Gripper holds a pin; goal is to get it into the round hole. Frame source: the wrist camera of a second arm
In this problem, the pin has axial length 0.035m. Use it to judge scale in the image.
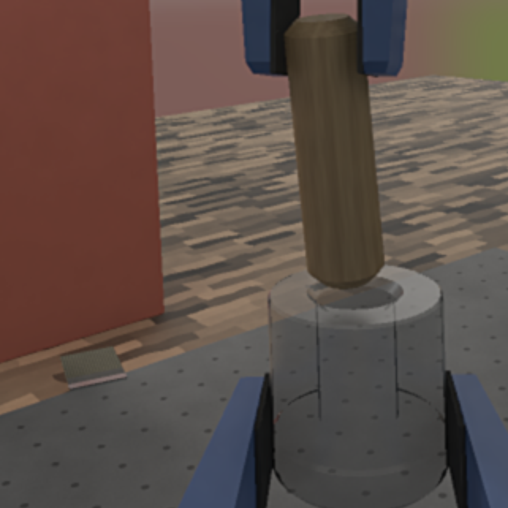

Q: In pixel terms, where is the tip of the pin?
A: [346, 277]
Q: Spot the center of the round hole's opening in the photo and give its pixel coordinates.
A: [354, 291]
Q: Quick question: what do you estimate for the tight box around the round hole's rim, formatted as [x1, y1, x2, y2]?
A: [315, 277, 394, 306]
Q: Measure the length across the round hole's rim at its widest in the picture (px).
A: 79 px
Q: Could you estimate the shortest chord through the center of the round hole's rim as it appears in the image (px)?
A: 28 px
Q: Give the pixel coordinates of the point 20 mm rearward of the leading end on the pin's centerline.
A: [333, 132]
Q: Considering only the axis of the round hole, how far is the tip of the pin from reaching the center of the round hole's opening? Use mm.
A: 3 mm
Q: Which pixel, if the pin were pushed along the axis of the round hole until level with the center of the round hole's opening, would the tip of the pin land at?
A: [347, 300]
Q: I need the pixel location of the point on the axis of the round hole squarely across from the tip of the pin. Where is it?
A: [354, 269]
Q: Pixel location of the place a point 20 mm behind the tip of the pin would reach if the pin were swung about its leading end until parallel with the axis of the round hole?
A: [342, 129]
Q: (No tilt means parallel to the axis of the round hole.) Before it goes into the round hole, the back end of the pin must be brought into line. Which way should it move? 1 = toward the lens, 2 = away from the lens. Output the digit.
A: 2
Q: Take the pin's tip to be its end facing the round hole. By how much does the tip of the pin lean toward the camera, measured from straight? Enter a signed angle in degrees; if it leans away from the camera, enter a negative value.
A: -5°
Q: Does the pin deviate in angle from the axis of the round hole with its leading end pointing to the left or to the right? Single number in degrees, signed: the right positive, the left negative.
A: 4
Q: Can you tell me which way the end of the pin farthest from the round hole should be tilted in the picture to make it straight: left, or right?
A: Right
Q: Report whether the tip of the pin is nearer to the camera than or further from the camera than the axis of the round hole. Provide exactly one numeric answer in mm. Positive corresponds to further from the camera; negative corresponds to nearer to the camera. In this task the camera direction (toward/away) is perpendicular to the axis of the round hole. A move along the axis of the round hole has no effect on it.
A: -3
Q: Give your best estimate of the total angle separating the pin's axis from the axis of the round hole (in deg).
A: 6°
